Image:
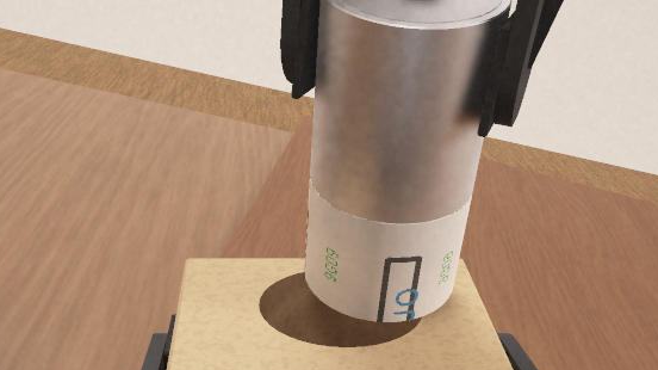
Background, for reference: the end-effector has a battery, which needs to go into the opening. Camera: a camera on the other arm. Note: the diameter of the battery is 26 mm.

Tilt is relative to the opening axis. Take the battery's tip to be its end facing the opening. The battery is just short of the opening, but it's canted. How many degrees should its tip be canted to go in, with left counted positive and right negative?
-2°

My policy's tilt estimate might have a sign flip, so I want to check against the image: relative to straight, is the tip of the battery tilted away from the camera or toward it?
The tip is tilted away from the camera.

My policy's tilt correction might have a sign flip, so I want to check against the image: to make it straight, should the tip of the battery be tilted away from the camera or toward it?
The tip should be tilted toward the camera.

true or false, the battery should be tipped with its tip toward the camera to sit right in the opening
true

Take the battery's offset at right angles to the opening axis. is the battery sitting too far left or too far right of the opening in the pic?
too far right

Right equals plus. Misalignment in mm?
6.2 mm

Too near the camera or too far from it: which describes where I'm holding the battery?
Too far from it.
